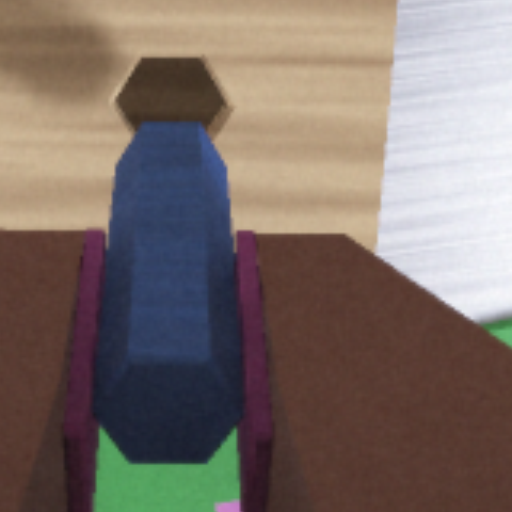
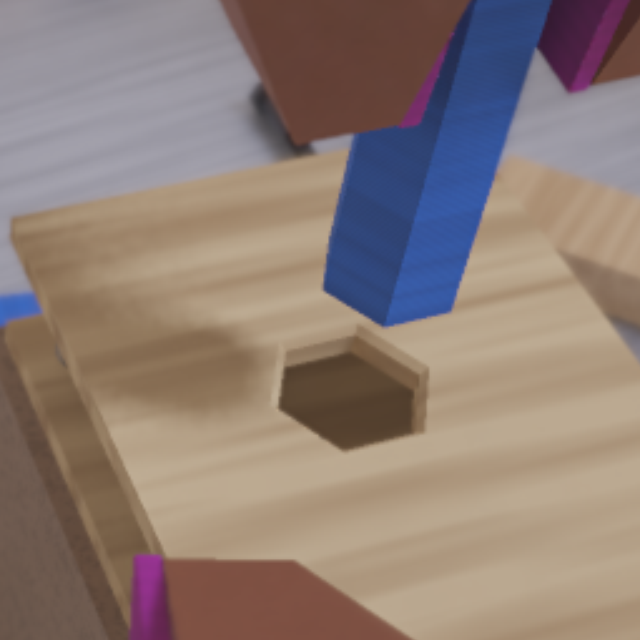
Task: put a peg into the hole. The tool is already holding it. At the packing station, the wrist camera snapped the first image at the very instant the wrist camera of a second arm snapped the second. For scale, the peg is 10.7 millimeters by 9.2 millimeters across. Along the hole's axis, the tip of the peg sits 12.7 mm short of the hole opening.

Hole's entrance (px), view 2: (350, 386)
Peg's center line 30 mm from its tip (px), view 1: (169, 334)
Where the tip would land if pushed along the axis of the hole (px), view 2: (356, 392)
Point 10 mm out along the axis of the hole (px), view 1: (169, 145)
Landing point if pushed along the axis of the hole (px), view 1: (171, 113)
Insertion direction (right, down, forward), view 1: [0.00, -0.37, 0.93]
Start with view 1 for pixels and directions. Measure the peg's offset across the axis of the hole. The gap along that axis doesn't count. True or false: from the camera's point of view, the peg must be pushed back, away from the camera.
False
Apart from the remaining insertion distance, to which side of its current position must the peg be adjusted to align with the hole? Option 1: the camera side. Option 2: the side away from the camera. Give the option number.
1
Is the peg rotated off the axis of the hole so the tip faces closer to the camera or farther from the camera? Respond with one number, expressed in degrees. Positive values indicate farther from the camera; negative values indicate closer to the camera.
0.0
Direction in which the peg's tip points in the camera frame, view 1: [0.00, -0.37, 0.93]
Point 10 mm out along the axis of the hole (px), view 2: (374, 298)
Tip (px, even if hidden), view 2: (387, 279)
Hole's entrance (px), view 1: (170, 107)
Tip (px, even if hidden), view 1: (171, 163)
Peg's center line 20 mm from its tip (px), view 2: (447, 62)
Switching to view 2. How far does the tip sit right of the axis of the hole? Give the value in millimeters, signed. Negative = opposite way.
0.6
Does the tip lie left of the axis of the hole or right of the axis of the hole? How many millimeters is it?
Right, 0.6 mm
